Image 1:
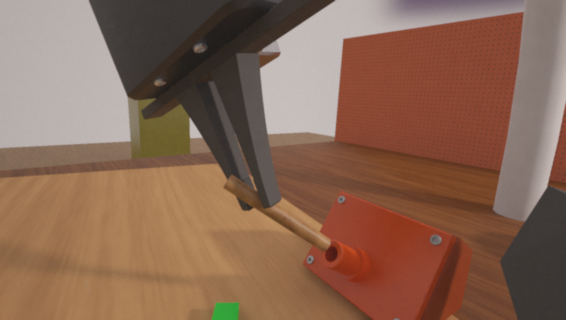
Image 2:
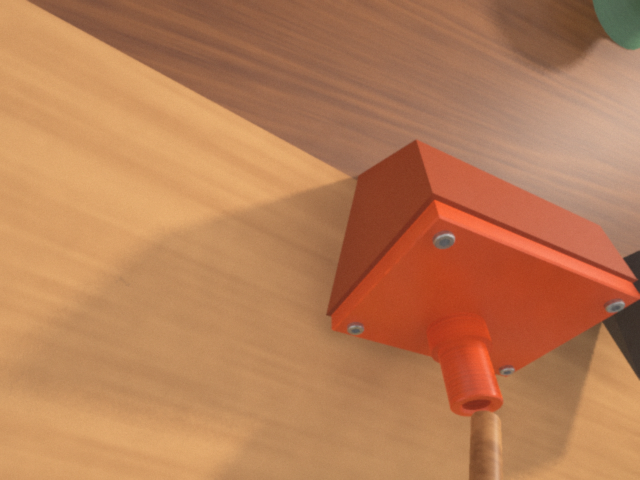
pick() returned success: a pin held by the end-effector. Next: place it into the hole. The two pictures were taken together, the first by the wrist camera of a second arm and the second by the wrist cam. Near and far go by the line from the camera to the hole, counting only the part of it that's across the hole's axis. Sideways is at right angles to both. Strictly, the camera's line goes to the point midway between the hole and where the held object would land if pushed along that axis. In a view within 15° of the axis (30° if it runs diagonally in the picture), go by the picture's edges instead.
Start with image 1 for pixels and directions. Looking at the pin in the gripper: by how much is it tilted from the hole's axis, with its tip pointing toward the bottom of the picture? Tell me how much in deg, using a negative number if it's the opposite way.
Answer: 7
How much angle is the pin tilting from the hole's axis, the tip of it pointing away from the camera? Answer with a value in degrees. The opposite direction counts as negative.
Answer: -23
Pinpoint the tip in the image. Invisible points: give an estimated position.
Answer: [325, 245]
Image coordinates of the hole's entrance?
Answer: [330, 253]
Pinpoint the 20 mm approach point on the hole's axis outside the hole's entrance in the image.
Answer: [306, 242]
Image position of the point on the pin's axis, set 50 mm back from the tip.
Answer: [244, 192]
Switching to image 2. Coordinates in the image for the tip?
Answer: [485, 420]
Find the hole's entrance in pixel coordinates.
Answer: [476, 406]
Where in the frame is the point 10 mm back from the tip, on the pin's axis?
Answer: [485, 454]
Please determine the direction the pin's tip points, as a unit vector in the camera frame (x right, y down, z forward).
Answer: [0.32, -0.48, 0.81]
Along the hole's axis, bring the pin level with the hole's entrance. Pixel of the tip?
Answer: [480, 402]
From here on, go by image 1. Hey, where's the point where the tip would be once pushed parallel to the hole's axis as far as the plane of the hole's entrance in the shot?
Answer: [331, 247]
